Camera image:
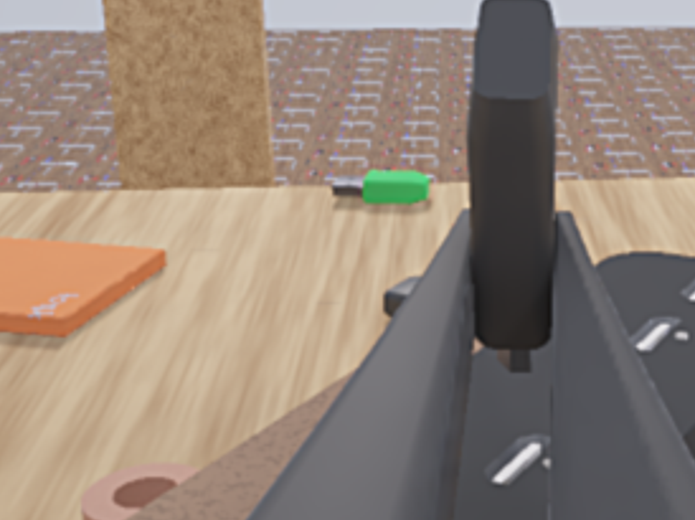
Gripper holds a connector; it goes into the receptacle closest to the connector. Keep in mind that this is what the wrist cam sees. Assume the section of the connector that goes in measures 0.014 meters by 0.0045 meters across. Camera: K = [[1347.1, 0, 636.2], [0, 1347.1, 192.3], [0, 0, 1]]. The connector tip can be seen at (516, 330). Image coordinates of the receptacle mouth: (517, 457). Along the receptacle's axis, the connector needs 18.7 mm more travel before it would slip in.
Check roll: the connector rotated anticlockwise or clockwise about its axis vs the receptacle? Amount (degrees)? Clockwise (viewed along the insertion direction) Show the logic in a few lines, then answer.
Across its tip, its midline runs from (499, 330) to (533, 331)
Matched to the receptacle, that would run from (501, 324) to (531, 337)
So it's rolled about 26° anticlockwise
Answer: 26° anticlockwise
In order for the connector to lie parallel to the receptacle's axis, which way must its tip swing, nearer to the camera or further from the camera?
Nearer
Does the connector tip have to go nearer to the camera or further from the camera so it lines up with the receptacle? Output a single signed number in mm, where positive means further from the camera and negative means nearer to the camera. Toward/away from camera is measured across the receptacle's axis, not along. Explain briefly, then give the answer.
Tip at (516, 330), receptacle at (517, 457)
Gap along the axis ≈ 18.7 mm
Pushed straight in, it lands at (517, 457)
Its miss has a component of 0.1 px further from the camera
Scale that way ≈ 3.56 px/mm
Offset = 0.1 / 3.56 = 0.0 mm
Answer: 0.0
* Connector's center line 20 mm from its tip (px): (515, 231)
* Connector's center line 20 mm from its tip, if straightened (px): (514, 186)
